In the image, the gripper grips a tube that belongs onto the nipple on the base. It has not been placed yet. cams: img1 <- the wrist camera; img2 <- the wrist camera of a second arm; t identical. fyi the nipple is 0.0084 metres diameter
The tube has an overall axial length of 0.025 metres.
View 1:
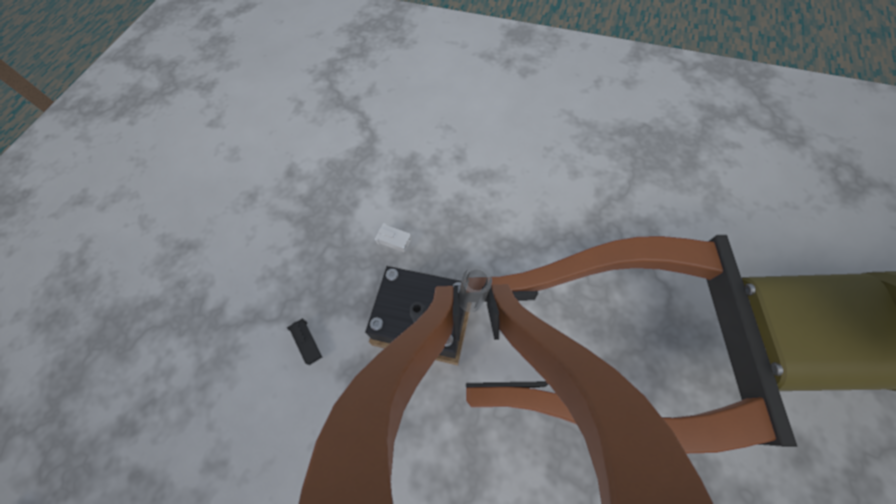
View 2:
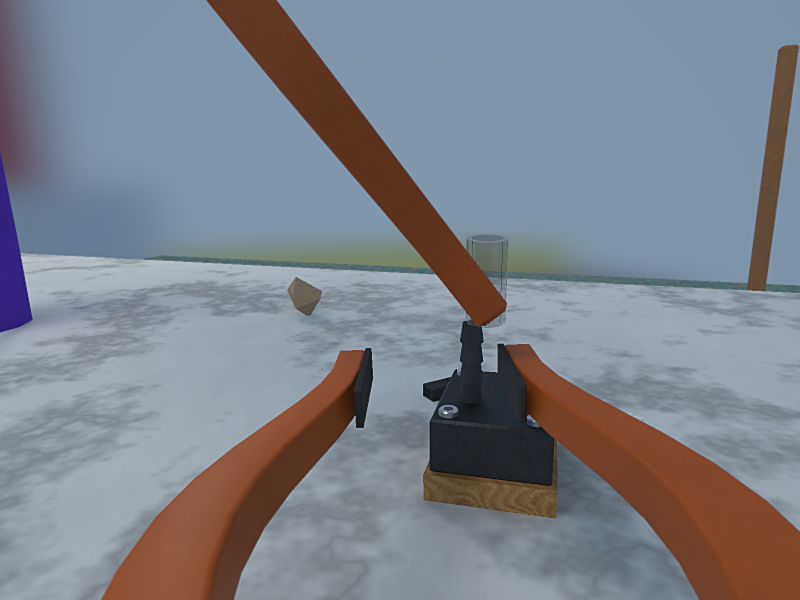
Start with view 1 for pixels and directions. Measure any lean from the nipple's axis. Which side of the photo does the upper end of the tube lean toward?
The right.
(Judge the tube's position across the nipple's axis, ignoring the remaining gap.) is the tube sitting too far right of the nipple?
yes
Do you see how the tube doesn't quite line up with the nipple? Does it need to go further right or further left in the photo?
It needs to go further left.
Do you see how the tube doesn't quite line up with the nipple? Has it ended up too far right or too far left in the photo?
It's ended up too far right.
